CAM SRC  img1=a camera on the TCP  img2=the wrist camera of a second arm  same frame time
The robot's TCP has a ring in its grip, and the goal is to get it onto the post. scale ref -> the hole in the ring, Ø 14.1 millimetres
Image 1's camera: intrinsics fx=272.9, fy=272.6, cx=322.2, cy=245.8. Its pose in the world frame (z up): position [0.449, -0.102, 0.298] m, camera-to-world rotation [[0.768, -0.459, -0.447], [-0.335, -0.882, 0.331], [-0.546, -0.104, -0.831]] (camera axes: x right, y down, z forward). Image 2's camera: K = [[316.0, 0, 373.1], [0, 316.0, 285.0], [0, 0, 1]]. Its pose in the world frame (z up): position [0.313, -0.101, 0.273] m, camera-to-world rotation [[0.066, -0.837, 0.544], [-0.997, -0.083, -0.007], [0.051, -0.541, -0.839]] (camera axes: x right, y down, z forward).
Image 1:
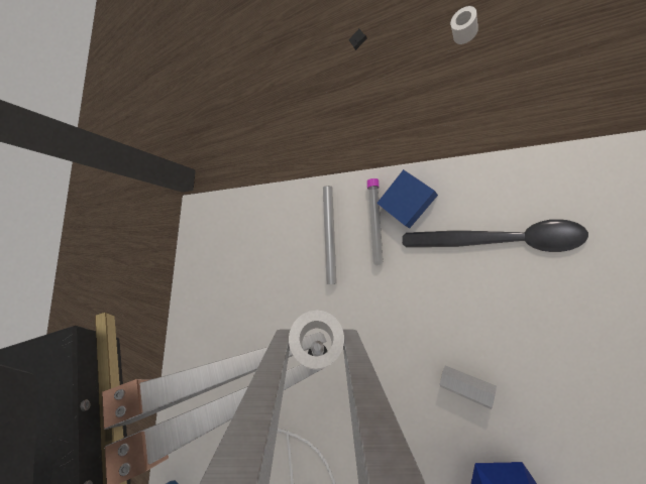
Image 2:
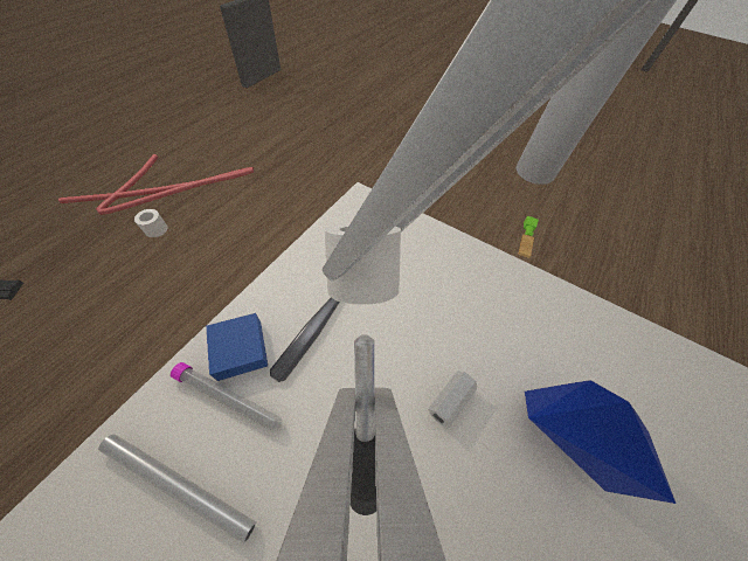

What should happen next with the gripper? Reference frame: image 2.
It's lined up and straight, so push it straight on.
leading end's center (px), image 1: (316, 343)
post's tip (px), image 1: (317, 347)
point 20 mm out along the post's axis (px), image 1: (317, 342)
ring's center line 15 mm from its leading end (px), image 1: (316, 339)
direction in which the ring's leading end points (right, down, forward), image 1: [-0.01, 0.43, 0.90]
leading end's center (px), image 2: (363, 291)
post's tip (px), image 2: (364, 337)
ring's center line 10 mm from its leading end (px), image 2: (363, 261)
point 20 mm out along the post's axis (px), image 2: (363, 281)
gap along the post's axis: 16.8 mm
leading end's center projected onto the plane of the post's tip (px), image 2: (364, 337)
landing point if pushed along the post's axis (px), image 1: (317, 346)
